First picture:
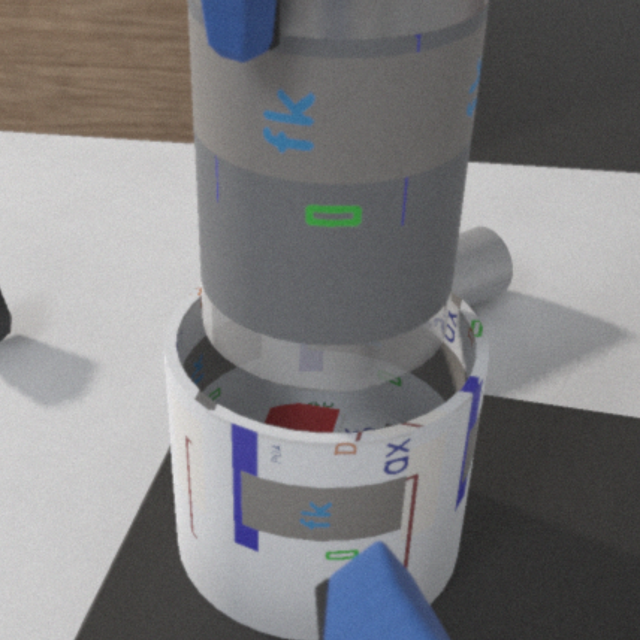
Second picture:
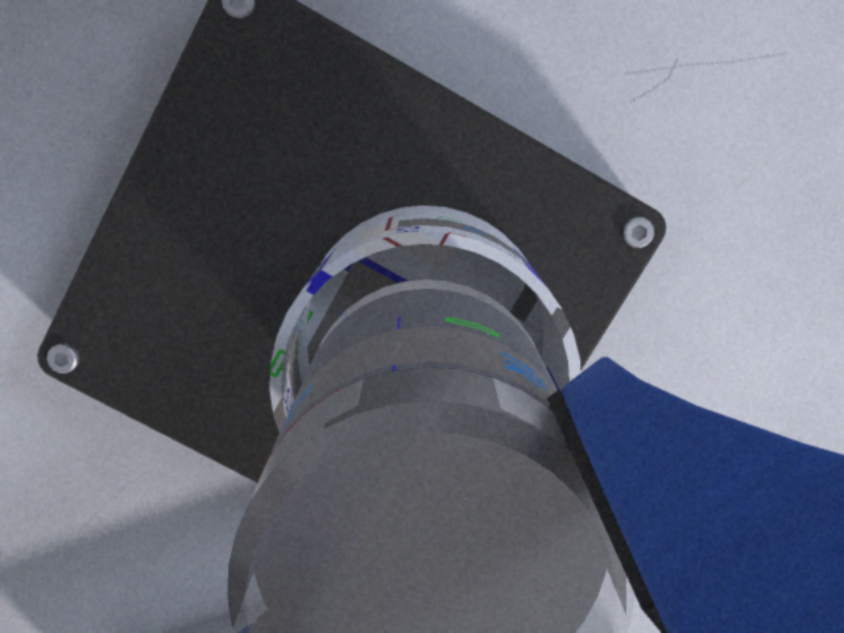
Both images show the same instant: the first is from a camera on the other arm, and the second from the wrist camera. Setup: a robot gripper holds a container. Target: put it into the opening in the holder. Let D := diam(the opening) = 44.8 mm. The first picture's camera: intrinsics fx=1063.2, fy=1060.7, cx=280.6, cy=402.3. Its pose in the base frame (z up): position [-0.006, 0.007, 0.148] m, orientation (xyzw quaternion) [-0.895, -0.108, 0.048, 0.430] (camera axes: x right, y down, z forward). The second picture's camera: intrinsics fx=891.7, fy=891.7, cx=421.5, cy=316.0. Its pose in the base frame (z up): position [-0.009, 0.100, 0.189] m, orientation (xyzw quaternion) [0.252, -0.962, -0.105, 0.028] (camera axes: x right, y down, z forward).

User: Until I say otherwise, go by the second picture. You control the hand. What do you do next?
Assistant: It's lined up and straight, so guide it straight in.
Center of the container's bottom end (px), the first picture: x=324, y=326
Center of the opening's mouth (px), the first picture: x=325, y=336
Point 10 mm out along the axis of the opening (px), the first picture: x=328, y=280
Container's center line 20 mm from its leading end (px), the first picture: x=329, y=205
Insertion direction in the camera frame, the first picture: [-0.01, 0.78, 0.62]
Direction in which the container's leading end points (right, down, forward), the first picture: [-0.01, 0.78, 0.62]
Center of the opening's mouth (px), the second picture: x=425, y=387
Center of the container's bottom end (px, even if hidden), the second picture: x=427, y=392
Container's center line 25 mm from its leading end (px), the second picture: x=428, y=452
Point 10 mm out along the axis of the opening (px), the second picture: x=425, y=407
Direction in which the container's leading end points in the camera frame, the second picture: [0.00, -0.22, 0.98]
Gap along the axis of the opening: 2 mm
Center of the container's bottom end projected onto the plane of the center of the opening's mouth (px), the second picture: x=426, y=389
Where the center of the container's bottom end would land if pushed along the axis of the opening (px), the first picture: x=323, y=336
